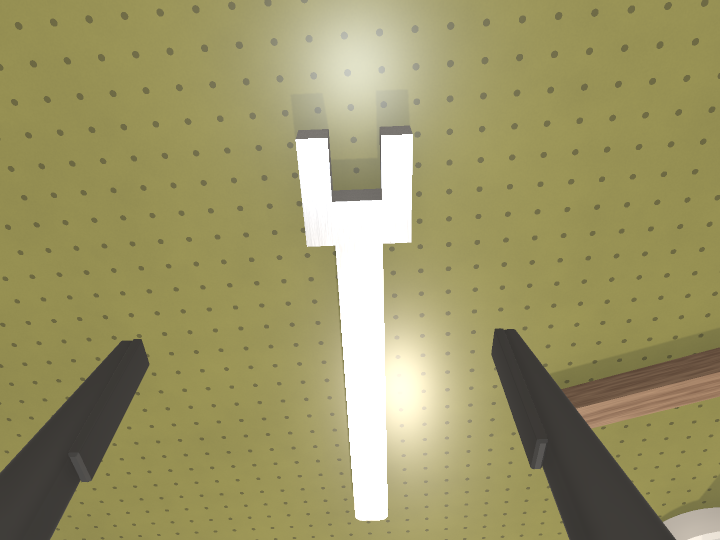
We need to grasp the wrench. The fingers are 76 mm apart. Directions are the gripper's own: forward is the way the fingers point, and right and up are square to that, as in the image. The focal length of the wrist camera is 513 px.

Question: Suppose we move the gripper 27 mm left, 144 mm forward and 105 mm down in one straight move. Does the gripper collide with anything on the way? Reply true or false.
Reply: true

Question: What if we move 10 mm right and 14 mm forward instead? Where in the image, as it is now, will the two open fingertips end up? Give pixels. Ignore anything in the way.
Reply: (205, 312) and (519, 303)

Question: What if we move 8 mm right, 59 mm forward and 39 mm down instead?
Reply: (251, 327) and (464, 321)
